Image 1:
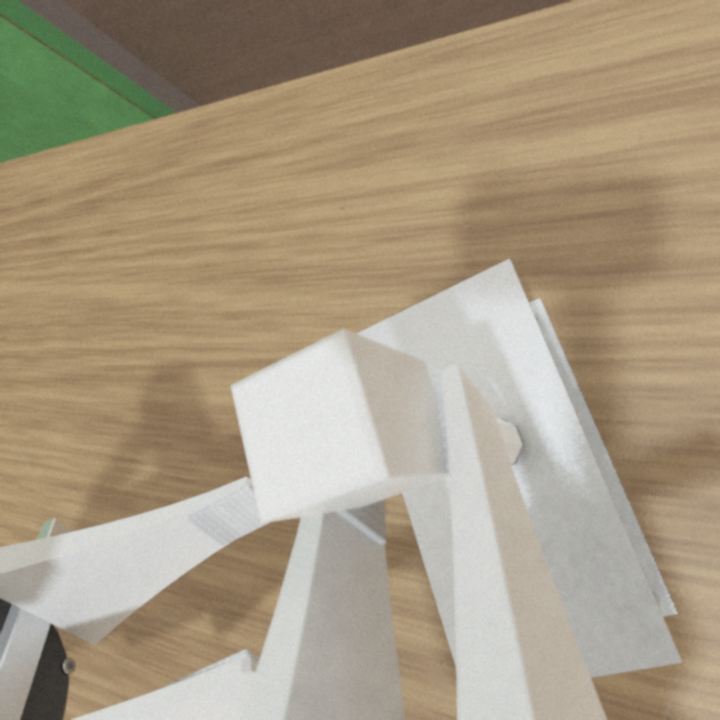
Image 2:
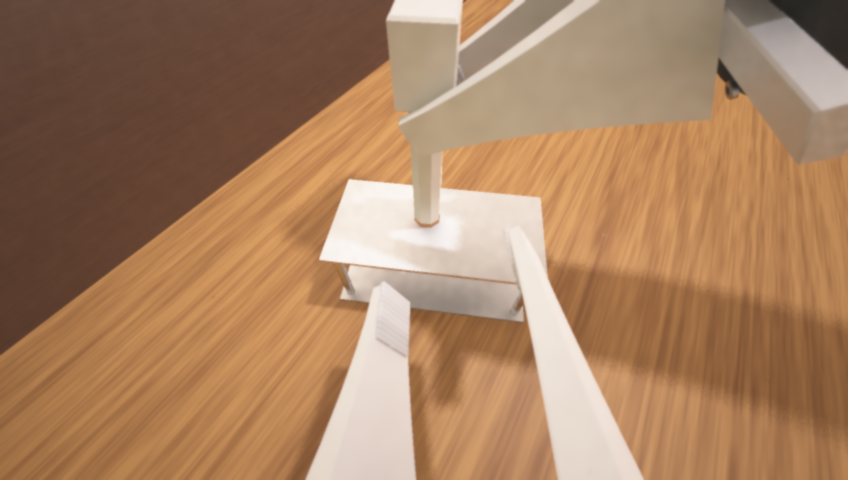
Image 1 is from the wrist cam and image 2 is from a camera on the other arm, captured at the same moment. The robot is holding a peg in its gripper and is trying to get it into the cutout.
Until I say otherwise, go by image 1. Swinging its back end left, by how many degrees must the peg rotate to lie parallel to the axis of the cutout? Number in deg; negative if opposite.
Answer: 0

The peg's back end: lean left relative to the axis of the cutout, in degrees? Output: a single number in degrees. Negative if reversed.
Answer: 0
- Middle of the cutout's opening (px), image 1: (499, 443)
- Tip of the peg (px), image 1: (496, 443)
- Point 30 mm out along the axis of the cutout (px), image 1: (466, 440)
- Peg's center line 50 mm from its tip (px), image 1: (430, 437)
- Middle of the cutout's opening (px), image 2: (427, 217)
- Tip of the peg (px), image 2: (427, 213)
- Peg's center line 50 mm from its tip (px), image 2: (426, 136)
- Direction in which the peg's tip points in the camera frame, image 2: [0.01, 0.56, 0.83]
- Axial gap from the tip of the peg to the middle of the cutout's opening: 3.0 mm
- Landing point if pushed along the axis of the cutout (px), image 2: (427, 217)
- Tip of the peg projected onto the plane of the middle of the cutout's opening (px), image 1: (499, 443)

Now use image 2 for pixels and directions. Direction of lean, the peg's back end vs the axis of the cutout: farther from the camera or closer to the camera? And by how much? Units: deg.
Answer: 0°
